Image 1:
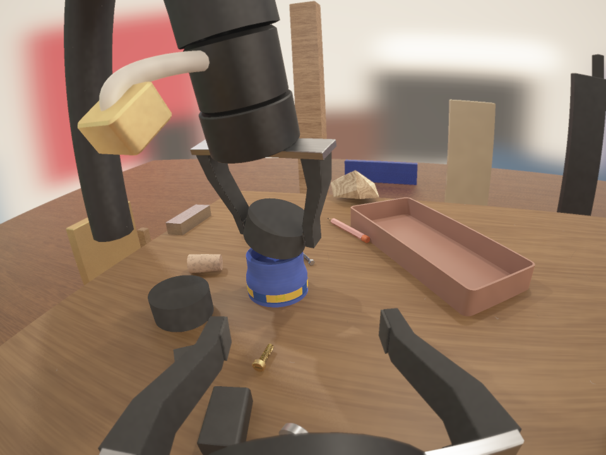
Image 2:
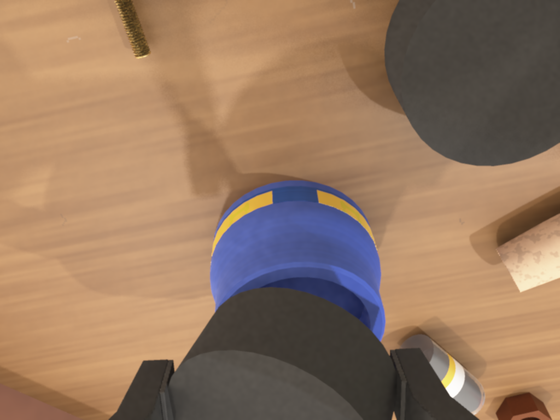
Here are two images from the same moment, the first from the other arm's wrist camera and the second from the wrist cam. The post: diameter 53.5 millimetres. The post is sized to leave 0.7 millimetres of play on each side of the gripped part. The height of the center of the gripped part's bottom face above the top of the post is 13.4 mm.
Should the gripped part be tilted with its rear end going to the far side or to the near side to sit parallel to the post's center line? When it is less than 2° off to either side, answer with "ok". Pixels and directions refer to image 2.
Far side
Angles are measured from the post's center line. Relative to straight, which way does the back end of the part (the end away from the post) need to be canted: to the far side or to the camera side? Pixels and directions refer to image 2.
Far side
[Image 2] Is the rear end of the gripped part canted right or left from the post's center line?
Left
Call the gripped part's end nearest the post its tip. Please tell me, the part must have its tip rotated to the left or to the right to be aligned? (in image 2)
To the left.
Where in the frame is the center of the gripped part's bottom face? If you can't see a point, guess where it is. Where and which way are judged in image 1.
(274, 238)
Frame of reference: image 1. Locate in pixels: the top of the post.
(274, 251)
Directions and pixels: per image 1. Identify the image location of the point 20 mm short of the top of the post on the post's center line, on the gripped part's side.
(272, 231)
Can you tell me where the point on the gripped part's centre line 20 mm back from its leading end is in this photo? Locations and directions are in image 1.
(279, 220)
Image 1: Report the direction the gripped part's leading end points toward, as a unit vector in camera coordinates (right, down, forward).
[-0.26, 0.79, 0.55]
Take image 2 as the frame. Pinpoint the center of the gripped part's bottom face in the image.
(297, 366)
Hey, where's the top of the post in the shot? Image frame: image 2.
(299, 331)
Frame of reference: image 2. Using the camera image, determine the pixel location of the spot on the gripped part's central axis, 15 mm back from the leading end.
(280, 406)
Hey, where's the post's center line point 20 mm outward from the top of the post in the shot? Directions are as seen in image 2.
(304, 383)
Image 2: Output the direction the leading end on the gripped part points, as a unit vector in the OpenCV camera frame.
[0.34, -0.50, 0.80]
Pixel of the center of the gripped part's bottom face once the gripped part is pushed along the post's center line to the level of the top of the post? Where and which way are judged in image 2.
(295, 333)
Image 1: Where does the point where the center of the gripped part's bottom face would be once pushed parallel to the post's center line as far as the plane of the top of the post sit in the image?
(275, 251)
